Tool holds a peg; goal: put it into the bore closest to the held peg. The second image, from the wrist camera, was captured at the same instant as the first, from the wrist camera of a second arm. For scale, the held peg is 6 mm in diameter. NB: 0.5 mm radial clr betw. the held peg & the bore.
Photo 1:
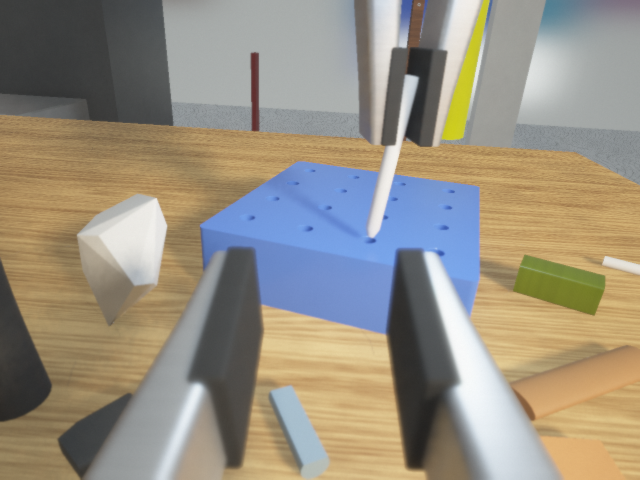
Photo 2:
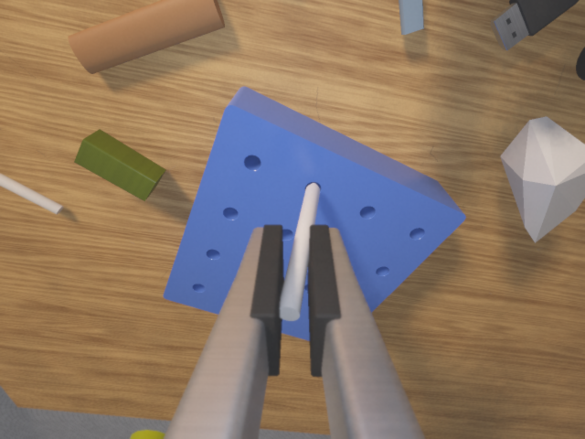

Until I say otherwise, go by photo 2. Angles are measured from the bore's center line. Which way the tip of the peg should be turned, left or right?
It should be turned to the left.
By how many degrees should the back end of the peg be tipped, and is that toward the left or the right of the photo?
8.6°, toward the right.
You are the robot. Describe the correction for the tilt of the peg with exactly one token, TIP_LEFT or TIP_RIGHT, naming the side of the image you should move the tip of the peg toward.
TIP_LEFT
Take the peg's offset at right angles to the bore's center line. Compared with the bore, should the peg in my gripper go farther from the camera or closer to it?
It should go farther from the camera.
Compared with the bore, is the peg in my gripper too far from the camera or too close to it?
It's too close to the camera.
